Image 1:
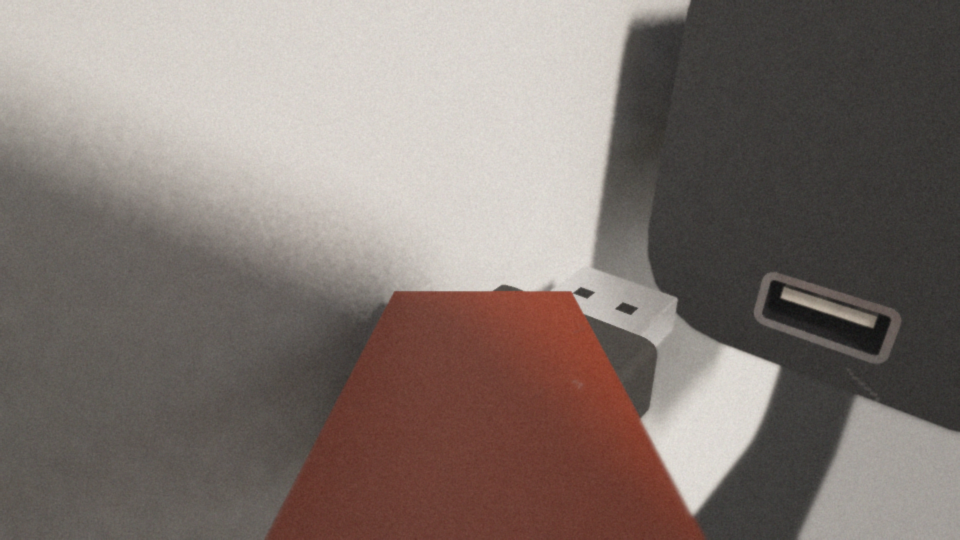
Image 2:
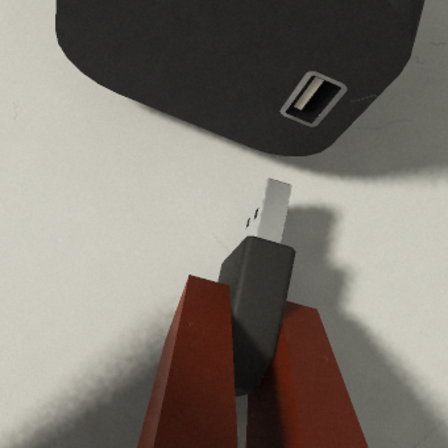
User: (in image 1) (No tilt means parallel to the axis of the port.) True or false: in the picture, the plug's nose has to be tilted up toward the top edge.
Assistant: False

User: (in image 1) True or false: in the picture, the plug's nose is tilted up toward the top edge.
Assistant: True

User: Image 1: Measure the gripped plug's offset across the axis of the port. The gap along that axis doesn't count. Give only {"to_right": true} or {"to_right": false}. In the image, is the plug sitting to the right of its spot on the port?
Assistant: {"to_right": false}

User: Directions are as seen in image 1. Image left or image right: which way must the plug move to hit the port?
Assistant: Image right
